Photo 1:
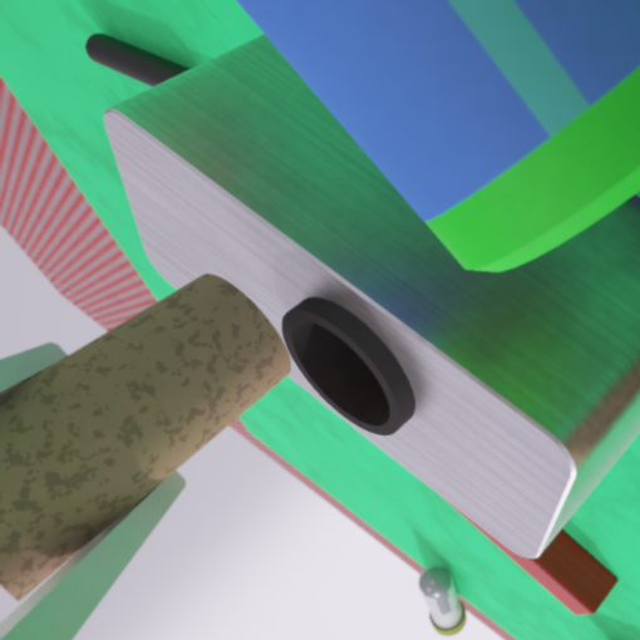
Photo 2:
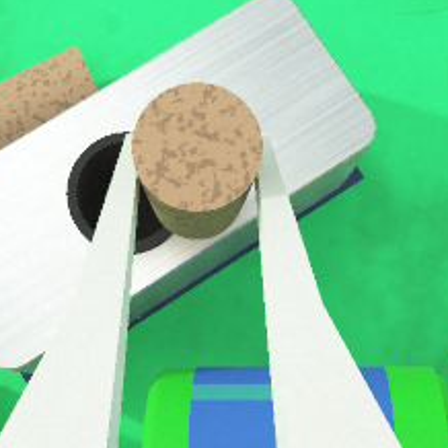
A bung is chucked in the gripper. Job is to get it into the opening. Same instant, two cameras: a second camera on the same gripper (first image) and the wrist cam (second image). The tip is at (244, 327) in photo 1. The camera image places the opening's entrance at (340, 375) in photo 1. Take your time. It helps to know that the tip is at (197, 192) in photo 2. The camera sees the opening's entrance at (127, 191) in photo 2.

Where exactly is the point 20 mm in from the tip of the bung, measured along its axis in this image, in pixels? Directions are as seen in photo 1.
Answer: (112, 421)
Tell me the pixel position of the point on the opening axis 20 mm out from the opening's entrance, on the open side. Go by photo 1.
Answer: (228, 467)
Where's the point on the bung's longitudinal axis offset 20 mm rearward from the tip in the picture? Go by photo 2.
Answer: (197, 171)
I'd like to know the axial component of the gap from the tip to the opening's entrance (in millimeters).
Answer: 6.6
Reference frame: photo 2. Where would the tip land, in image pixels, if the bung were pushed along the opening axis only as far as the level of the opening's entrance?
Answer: (197, 199)
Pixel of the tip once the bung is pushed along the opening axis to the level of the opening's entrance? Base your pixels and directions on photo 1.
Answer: (282, 299)
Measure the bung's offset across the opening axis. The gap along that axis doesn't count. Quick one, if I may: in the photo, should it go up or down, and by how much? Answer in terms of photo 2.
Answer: Up, 1.5 mm
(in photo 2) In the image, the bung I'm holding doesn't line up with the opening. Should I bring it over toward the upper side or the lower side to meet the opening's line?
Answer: upper
